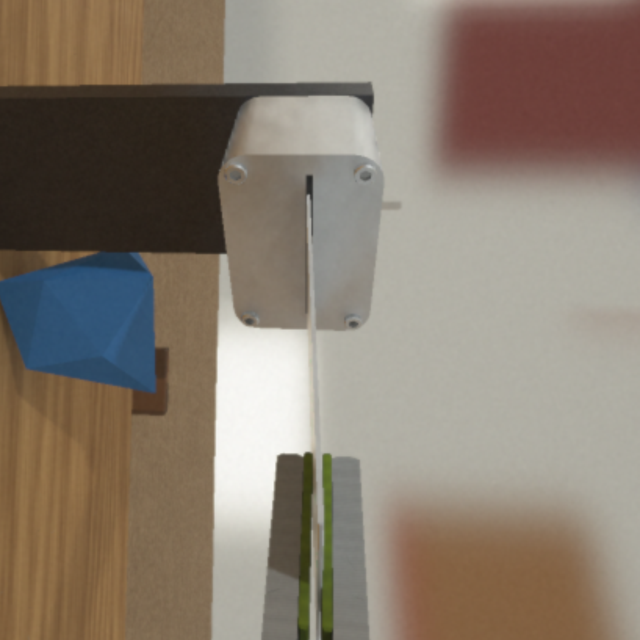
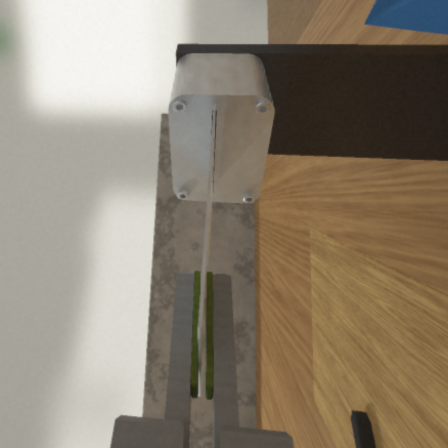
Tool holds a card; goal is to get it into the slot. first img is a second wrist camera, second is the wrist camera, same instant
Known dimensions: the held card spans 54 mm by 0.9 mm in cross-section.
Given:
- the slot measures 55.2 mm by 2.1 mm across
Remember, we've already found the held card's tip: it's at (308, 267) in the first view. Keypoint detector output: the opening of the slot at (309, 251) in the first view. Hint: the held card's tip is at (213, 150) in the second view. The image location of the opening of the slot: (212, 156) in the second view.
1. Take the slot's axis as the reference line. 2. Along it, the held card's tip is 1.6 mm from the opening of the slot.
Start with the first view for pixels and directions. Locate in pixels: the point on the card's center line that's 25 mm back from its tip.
(310, 328)
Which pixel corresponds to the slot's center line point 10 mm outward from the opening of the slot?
(308, 273)
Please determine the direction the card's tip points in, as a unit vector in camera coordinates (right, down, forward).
[0.04, -0.58, 0.81]
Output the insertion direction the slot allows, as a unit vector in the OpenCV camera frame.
[0.07, -0.59, 0.80]
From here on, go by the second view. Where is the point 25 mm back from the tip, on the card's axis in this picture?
(210, 191)
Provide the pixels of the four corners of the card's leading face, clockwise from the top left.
(213, 106), (215, 106), (212, 187), (211, 186)
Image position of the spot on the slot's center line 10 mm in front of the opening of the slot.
(212, 171)
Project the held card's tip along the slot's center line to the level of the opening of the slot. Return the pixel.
(213, 148)
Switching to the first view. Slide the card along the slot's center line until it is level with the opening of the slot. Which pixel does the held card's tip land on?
(308, 264)
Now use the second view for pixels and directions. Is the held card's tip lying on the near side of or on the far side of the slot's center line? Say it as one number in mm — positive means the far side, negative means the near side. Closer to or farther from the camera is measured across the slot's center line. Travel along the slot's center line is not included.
-5.1
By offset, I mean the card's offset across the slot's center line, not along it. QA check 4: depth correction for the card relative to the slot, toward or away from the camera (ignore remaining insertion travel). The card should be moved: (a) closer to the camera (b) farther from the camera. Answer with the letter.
b
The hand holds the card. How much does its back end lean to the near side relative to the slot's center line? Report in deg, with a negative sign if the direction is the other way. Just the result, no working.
-1
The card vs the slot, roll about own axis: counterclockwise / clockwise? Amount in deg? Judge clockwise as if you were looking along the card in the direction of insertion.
0°
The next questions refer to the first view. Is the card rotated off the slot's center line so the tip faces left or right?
Left
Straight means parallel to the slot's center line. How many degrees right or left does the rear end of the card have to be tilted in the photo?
2° left.
